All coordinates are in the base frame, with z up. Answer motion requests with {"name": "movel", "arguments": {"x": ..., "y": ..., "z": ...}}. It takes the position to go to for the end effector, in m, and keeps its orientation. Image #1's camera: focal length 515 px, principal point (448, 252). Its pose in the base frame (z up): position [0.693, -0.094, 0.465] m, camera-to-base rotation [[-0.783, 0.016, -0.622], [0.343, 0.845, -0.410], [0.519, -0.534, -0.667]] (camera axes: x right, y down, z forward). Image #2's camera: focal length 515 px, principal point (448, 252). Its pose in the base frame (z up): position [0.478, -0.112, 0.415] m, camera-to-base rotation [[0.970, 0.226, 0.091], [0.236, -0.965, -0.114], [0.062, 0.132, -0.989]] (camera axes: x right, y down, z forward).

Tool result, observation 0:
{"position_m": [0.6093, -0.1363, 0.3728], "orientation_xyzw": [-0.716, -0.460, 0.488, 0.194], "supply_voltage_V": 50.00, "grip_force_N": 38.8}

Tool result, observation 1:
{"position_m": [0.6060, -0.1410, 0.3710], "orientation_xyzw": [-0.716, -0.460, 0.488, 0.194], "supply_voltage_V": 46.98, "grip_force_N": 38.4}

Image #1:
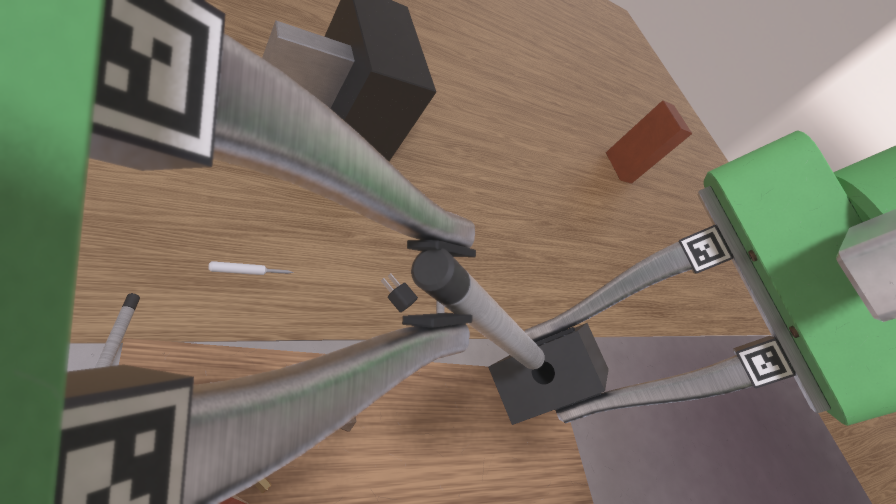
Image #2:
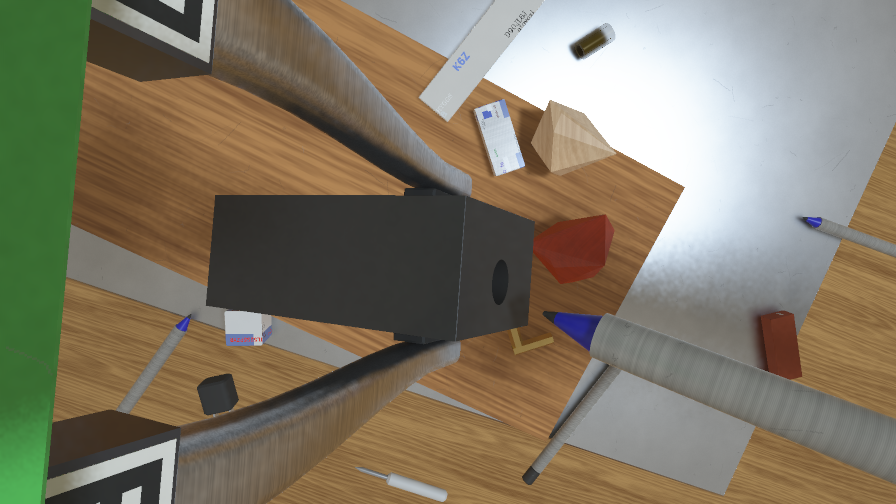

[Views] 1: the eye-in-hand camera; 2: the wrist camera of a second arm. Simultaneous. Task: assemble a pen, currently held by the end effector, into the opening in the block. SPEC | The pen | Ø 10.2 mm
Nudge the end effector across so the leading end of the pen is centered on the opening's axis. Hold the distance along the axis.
{"name": "movel", "arguments": {"x": 0.6061, "y": -0.1350, "z": 0.3684}}
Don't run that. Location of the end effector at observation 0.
[0.6093, -0.1363, 0.3728]
